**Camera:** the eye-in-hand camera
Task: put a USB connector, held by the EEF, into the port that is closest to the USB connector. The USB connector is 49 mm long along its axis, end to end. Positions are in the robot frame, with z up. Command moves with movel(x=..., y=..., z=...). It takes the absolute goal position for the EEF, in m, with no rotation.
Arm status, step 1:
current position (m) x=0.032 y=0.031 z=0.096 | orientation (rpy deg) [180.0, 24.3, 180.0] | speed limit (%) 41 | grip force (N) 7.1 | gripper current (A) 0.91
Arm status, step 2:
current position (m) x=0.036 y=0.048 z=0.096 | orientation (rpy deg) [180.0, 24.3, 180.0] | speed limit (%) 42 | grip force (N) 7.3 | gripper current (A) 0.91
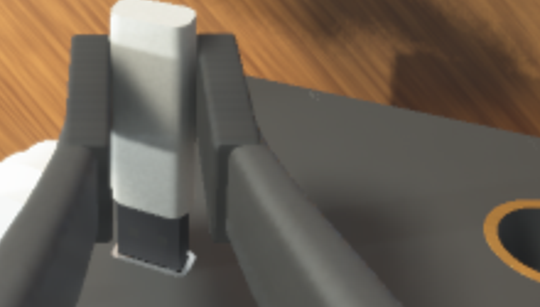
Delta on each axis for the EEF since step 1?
x=0.004 y=0.017 z=0.000

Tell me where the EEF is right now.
x=0.036 y=0.048 z=0.096
